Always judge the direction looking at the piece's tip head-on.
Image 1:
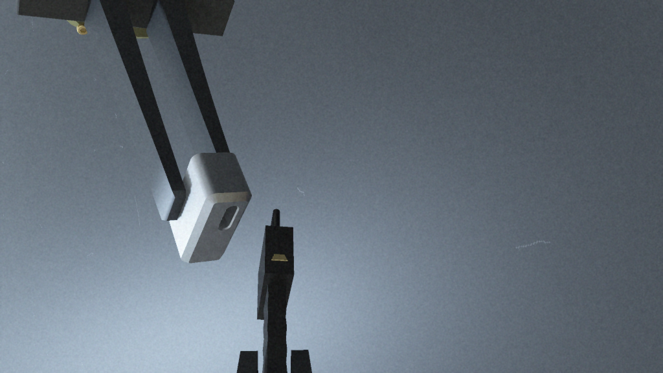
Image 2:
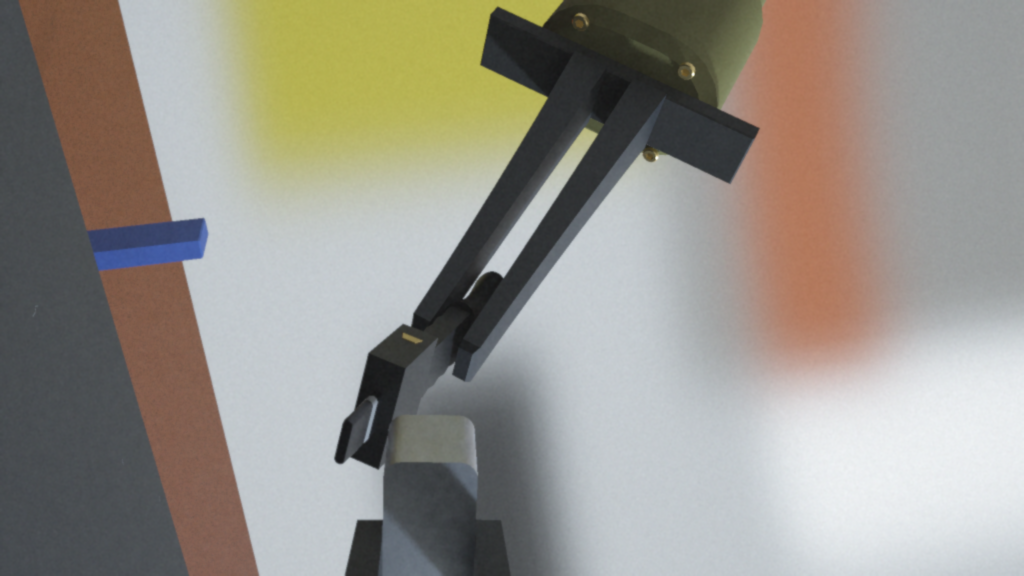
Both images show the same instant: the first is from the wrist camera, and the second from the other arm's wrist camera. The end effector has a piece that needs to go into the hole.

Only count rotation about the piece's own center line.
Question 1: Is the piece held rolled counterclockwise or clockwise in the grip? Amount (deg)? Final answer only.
Counterclockwise, 6°
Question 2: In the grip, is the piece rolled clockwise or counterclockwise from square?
Counterclockwise
